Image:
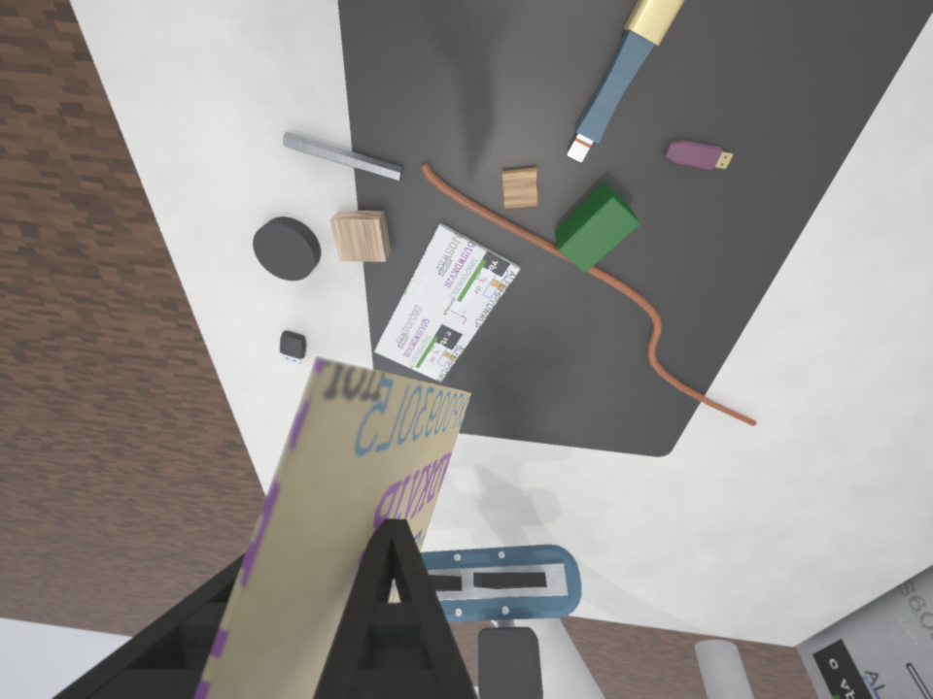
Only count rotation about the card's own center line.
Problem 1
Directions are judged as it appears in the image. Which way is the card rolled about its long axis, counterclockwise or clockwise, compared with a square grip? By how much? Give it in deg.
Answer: clockwise, 18 degrees

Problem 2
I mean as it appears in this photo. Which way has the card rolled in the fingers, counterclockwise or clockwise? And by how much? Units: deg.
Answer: clockwise, 18 degrees
